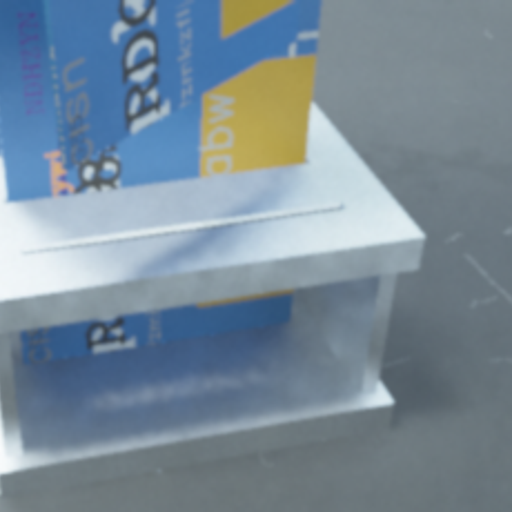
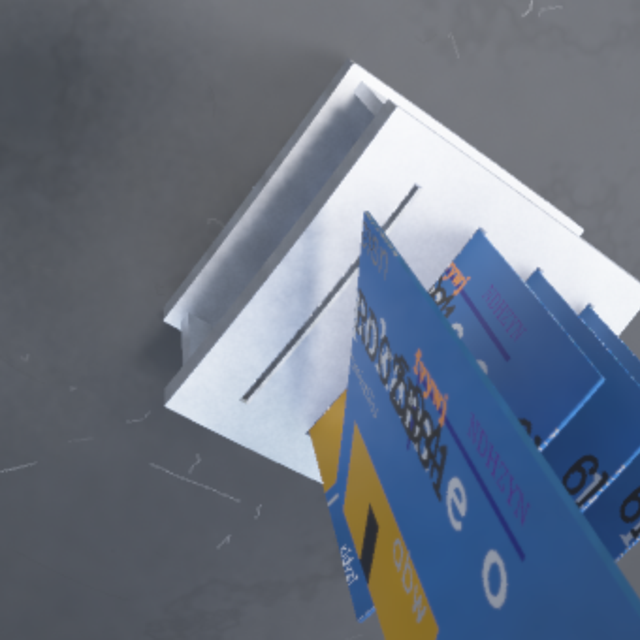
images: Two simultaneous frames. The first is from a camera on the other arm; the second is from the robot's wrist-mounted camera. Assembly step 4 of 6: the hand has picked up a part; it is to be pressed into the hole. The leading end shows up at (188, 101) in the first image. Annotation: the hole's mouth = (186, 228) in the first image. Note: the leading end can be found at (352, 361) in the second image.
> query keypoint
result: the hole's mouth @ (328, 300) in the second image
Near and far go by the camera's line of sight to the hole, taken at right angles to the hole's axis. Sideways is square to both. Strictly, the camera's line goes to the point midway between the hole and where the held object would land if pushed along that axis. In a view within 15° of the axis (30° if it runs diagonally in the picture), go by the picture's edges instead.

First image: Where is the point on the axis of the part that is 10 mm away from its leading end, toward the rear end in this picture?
(187, 34)
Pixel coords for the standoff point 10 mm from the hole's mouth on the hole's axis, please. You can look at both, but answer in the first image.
(187, 171)
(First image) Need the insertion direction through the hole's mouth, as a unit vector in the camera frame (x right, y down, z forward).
[0.00, 0.71, 0.70]
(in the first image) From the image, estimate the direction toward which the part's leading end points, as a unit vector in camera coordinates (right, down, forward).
[0.04, 0.70, 0.71]
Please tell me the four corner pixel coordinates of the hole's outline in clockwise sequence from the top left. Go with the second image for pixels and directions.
(411, 190), (416, 193), (250, 398), (245, 395)
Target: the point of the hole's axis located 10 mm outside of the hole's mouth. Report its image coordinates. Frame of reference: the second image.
(339, 327)
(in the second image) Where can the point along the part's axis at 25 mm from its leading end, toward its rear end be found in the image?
(391, 448)
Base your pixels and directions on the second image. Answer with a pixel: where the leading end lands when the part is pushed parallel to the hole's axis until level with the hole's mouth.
(329, 300)
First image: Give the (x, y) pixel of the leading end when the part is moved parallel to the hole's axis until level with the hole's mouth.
(186, 227)
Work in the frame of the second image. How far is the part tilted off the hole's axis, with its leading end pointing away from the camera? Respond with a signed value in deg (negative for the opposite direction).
1
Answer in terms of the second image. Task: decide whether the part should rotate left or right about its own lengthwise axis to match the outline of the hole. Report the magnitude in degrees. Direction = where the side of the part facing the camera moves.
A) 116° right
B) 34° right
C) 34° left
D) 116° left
B
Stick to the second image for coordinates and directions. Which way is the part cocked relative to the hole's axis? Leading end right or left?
Left
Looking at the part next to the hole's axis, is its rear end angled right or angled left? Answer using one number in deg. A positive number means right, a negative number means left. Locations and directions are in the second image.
2
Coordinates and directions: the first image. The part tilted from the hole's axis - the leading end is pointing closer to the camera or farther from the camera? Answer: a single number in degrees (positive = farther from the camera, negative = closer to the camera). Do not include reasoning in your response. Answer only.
1
